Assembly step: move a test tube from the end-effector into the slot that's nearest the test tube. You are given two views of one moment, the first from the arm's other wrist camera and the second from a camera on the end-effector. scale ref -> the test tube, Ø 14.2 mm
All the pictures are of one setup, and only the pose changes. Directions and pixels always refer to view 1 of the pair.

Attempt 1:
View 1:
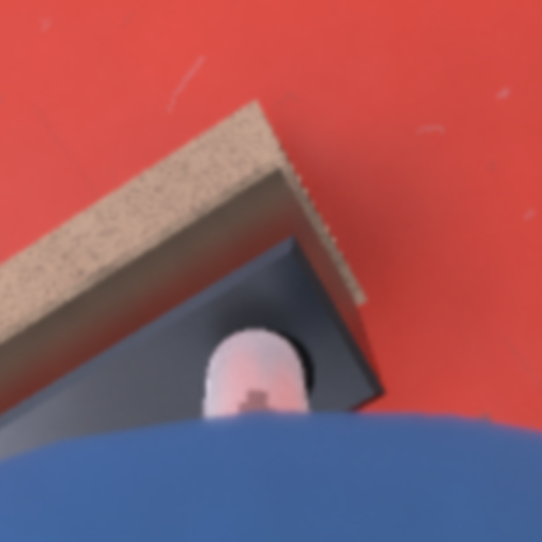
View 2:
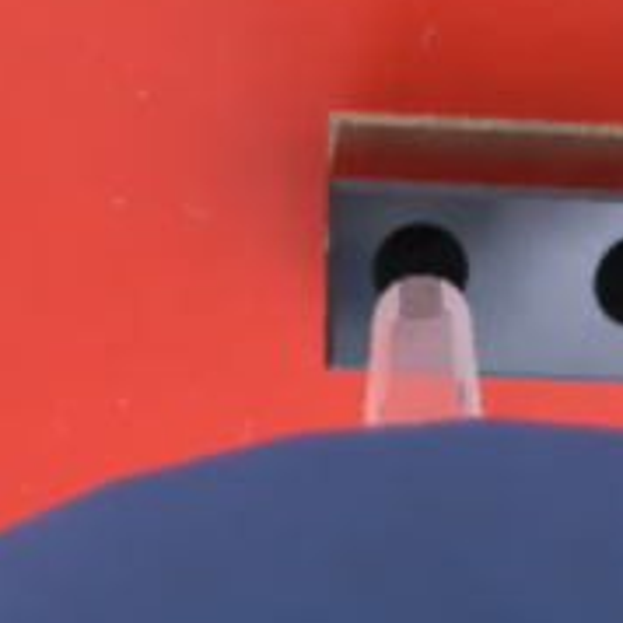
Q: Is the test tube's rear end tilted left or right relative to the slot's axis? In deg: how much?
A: 0°

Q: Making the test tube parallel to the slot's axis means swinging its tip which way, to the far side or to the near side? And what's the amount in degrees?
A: Near side, 3°

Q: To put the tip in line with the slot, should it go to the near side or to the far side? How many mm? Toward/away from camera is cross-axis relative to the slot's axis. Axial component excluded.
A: Far side, 4 mm

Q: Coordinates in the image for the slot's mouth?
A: (268, 376)

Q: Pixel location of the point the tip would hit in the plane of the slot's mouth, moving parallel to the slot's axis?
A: (253, 352)

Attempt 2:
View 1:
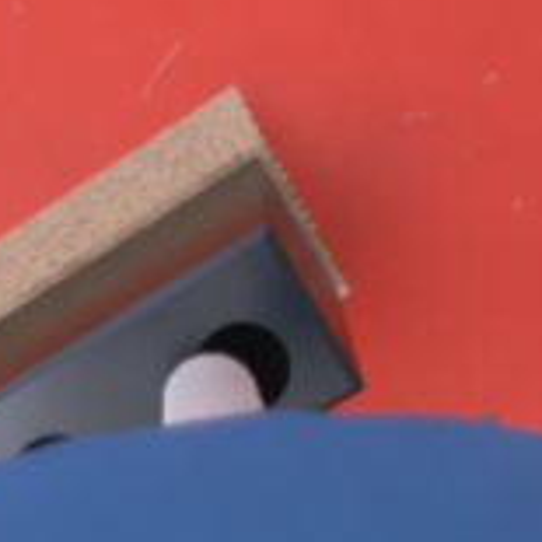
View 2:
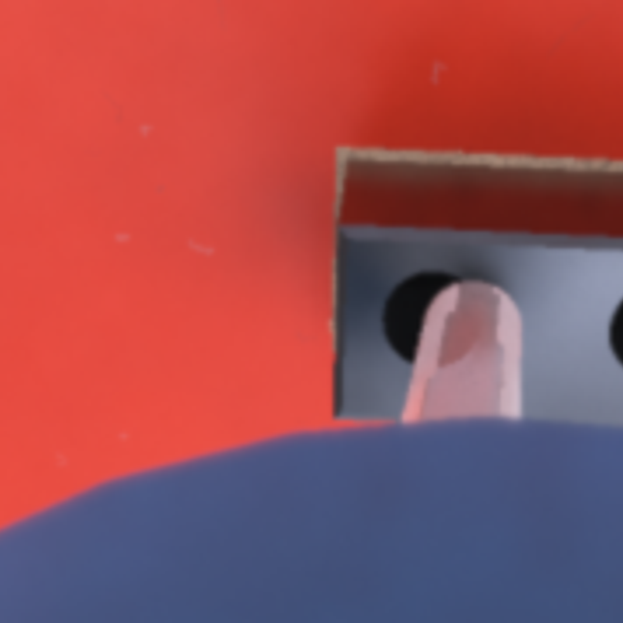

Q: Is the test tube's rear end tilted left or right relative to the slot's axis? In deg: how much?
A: Right, 3°

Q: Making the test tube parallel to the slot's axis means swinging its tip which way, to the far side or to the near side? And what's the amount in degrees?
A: Near side, 5°

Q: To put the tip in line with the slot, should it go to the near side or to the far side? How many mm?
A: Near side, 3 mm

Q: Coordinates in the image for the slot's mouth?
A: (242, 369)

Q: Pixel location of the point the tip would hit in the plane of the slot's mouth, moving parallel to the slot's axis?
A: (210, 390)

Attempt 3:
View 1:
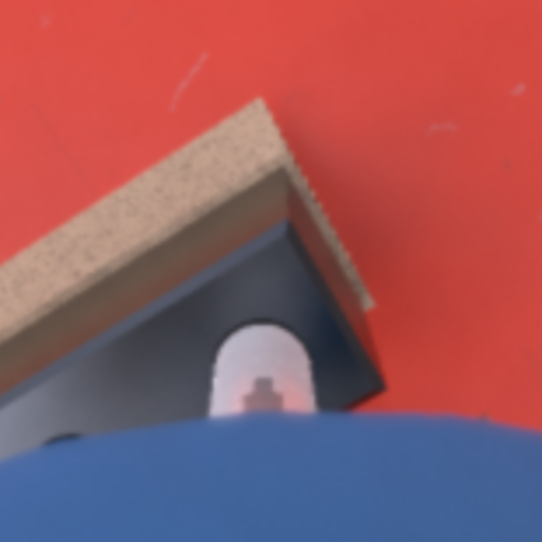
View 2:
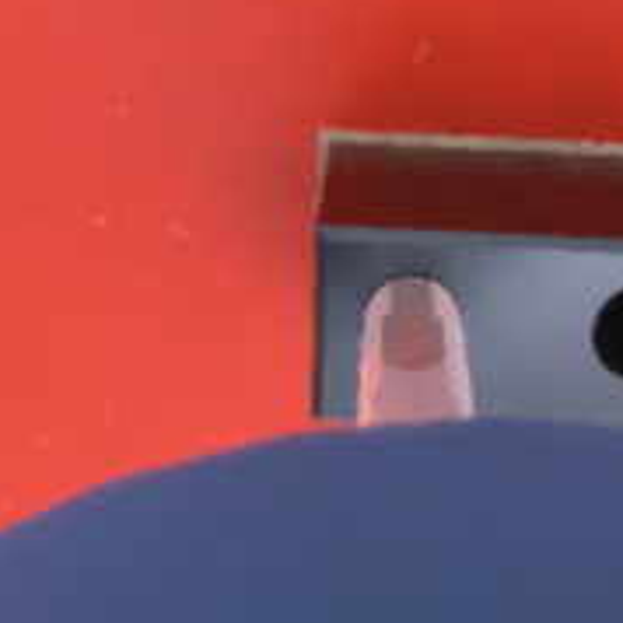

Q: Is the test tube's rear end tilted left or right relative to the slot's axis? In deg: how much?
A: 0°

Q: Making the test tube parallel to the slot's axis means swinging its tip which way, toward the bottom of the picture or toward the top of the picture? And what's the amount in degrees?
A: 0°

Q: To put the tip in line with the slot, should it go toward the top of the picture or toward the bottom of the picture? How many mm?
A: 0 mm

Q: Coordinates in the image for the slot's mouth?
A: (261, 368)

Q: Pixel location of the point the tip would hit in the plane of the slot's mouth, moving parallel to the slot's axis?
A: (262, 369)

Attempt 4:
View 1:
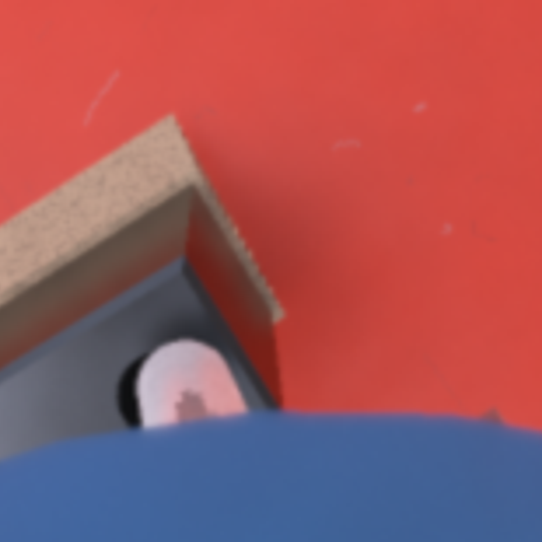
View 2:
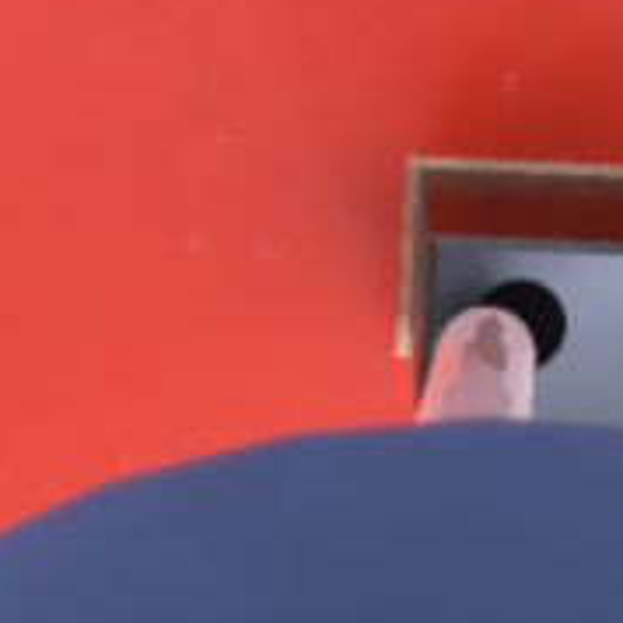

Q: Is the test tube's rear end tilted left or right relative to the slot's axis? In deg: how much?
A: Right, 5°

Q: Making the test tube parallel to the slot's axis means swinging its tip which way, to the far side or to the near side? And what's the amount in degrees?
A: Near side, 4°

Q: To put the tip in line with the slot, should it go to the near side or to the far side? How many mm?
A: Far side, 5 mm

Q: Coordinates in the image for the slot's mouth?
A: (163, 397)

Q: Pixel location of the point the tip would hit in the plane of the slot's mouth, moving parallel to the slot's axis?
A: (186, 369)

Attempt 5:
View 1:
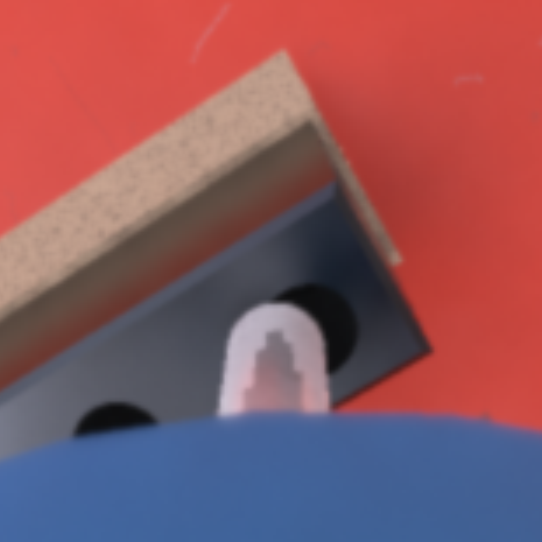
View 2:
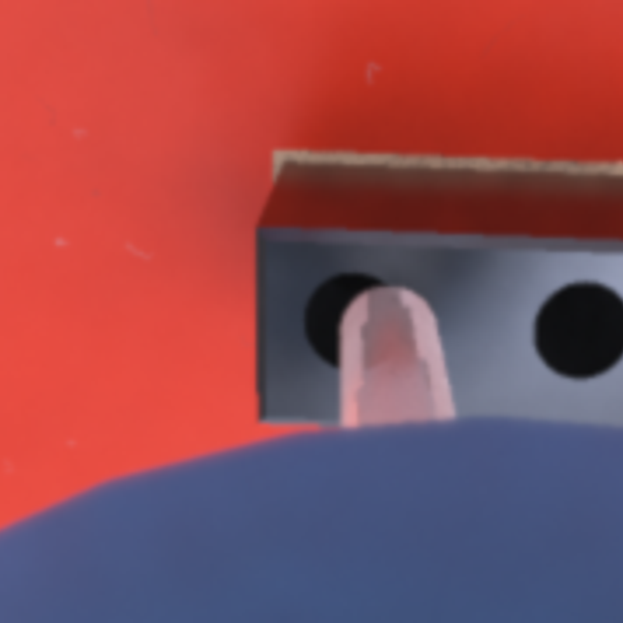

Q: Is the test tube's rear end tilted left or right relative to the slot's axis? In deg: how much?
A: Left, 2°

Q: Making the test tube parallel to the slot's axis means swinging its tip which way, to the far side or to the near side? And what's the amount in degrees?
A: Near side, 1°

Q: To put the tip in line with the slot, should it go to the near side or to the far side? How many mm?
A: Near side, 1 mm

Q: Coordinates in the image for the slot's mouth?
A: (308, 333)

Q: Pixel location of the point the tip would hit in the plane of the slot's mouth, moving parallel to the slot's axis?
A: (275, 346)
